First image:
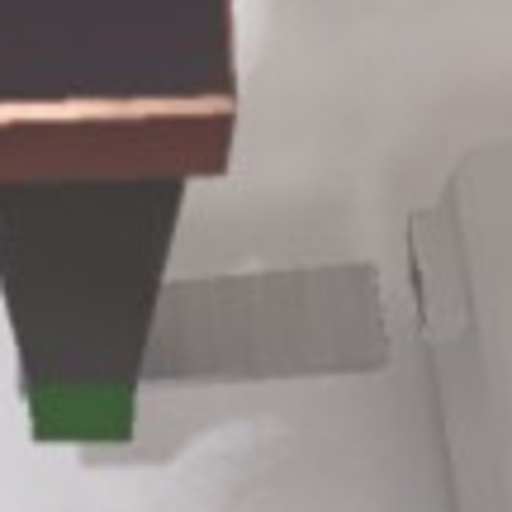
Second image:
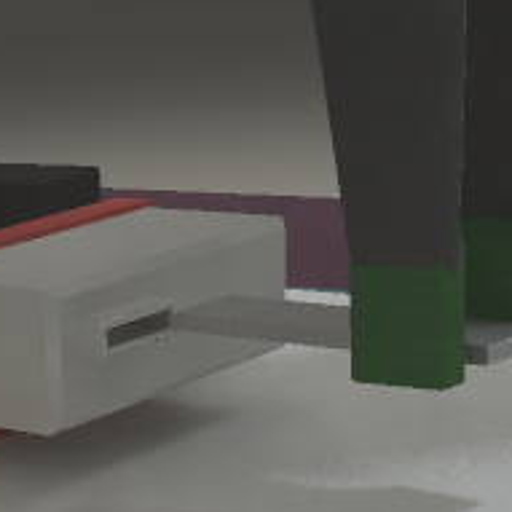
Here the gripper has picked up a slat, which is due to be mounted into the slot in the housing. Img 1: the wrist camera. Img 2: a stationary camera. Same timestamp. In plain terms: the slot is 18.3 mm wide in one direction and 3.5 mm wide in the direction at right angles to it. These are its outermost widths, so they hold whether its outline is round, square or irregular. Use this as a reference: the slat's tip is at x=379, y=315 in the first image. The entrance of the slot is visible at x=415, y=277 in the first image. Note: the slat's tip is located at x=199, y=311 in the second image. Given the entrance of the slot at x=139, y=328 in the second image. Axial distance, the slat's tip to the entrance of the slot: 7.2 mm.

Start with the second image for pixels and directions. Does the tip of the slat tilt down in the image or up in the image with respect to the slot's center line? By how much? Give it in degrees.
0 degrees
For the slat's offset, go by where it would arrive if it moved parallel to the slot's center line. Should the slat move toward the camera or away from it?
toward
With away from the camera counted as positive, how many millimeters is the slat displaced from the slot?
6.9 mm
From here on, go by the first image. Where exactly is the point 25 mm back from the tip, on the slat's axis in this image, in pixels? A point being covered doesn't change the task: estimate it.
x=223, y=329
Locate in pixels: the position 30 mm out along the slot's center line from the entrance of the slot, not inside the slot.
x=231, y=295
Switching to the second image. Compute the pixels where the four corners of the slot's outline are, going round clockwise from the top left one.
x=106, y=329, x=170, y=307, x=171, y=327, x=107, y=349
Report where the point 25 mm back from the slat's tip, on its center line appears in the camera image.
x=325, y=325
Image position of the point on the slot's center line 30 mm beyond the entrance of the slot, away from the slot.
x=287, y=345
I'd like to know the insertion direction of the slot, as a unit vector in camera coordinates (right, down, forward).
[-0.70, -0.18, 0.69]
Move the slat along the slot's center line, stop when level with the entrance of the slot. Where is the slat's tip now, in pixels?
x=166, y=308
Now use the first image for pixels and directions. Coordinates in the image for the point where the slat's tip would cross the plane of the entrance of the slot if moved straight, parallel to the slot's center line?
x=425, y=310
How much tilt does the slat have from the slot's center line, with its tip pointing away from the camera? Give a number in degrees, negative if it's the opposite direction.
0
